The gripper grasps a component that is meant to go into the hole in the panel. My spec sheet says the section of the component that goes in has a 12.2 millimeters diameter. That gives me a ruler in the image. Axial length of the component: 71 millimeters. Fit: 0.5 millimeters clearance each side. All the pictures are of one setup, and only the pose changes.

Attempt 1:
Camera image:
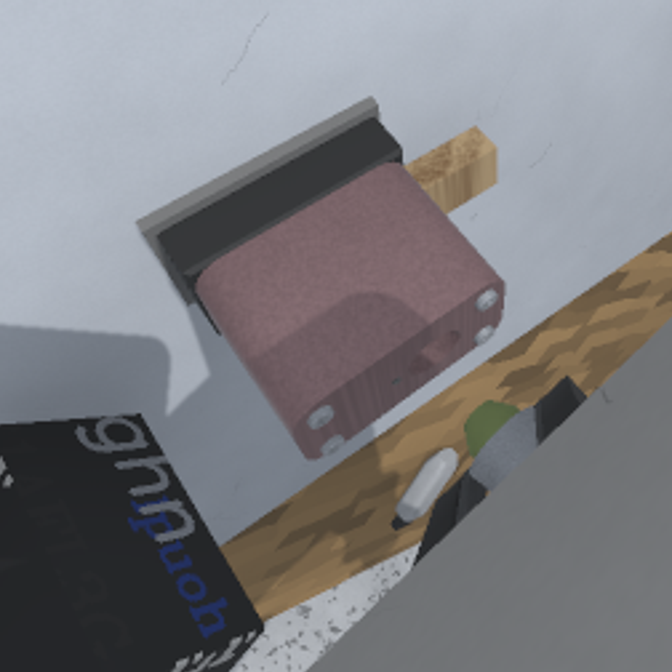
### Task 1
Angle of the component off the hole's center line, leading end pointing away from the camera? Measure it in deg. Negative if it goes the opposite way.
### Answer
+3
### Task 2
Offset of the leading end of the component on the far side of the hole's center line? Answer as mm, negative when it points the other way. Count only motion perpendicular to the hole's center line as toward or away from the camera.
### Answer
-5.6
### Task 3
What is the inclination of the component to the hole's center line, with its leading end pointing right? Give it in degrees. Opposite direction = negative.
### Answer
-5
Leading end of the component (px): (478, 414)
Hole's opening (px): (434, 353)
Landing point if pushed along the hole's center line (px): (425, 348)
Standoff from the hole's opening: 17.0 mm

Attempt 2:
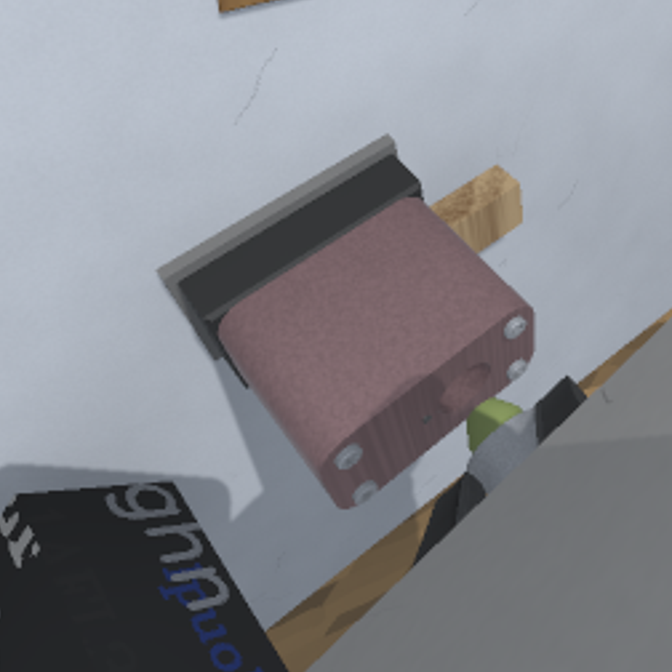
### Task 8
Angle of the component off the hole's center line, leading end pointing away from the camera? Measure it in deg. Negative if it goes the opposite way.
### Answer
-3
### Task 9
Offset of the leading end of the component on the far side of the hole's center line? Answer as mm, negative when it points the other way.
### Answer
-1.4
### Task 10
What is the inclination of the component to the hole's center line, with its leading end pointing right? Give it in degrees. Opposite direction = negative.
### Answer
+4
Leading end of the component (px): (481, 410)
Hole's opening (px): (465, 388)
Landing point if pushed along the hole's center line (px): (461, 387)
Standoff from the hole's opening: 6.3 mm

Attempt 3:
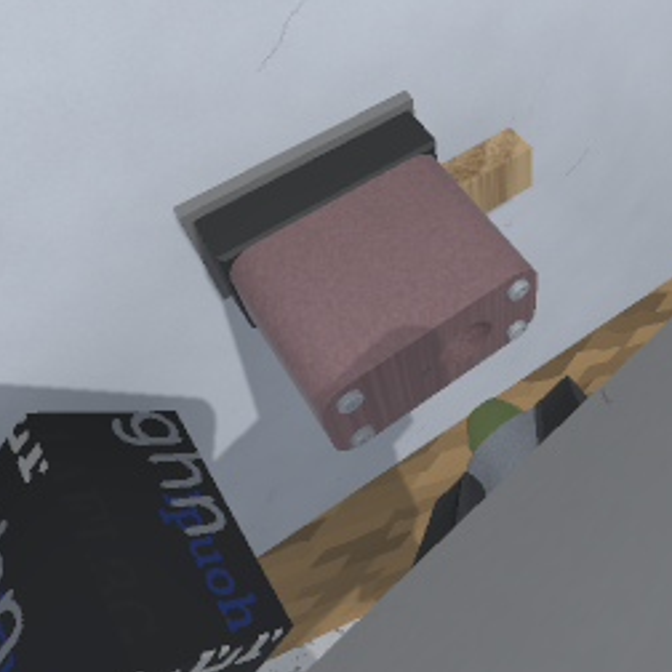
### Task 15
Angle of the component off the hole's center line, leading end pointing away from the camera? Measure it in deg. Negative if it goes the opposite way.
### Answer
0
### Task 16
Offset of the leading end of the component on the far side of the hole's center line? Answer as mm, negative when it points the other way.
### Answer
-2.2
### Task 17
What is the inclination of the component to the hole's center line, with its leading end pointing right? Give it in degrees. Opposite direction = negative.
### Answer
0
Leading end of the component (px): (481, 410)
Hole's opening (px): (465, 344)
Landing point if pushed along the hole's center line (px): (441, 358)
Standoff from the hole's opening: 13.6 mm

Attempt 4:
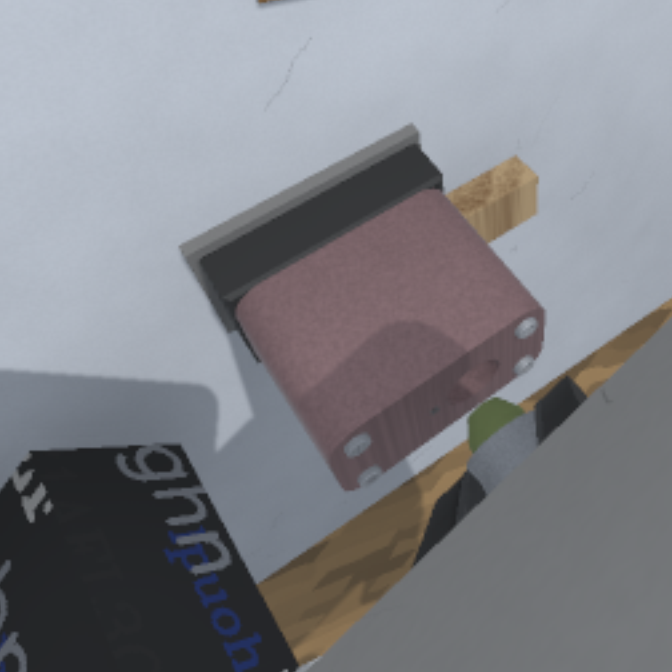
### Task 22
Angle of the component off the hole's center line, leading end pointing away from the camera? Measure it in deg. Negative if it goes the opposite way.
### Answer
-2
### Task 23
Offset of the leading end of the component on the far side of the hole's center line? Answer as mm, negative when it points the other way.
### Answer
-5.0
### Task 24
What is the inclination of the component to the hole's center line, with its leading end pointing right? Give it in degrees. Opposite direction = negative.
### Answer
+2
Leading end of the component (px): (482, 409)
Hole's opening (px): (473, 382)
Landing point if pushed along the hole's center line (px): (461, 381)
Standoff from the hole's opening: 7.2 mm

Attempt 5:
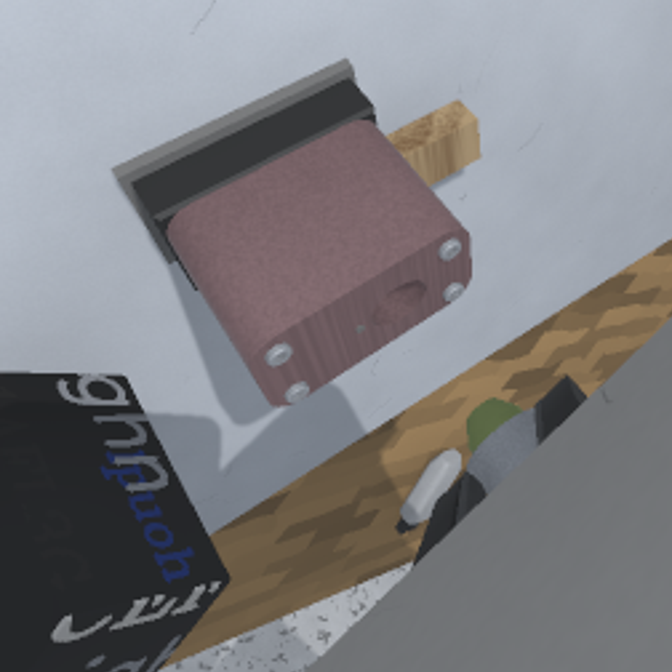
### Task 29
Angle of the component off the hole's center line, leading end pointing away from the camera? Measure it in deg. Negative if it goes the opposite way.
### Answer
0
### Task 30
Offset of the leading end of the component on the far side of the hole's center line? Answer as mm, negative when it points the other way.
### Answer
0.0
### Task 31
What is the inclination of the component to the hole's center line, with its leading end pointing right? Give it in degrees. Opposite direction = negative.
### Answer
0
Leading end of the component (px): (481, 410)
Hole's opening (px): (399, 303)
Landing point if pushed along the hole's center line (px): (399, 303)
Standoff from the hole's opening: 29.1 mm

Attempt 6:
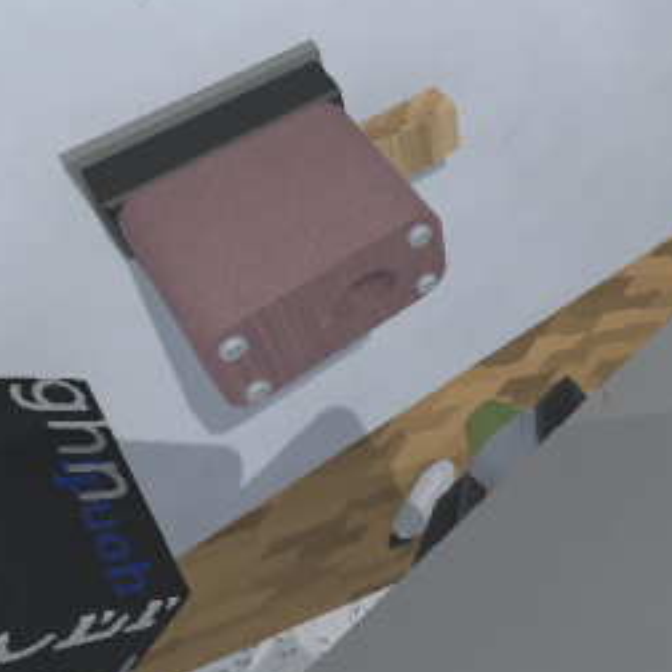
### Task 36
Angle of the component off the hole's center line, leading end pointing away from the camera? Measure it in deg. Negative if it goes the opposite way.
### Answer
-3
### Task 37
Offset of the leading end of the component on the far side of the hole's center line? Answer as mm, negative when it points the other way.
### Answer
+11.6
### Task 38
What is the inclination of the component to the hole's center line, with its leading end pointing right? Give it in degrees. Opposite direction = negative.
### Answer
-3
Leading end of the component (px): (479, 412)
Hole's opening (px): (366, 294)
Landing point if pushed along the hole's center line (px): (396, 307)
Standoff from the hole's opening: 29.2 mm
